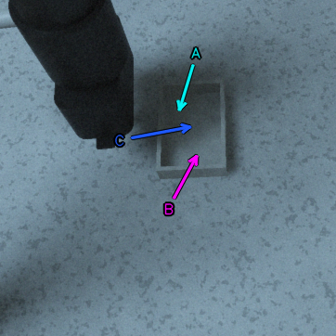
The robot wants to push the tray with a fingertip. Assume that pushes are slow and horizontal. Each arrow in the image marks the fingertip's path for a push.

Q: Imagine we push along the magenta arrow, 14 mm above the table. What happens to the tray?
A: It slides, and turns counterclockwise by about 10° (seen from above).
